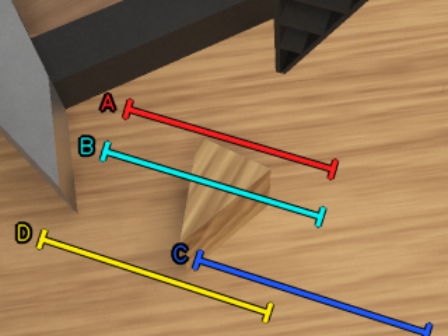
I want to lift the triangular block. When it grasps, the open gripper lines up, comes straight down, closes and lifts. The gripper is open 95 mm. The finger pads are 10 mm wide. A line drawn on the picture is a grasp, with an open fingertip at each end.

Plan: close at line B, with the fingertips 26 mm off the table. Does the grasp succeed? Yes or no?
Yes
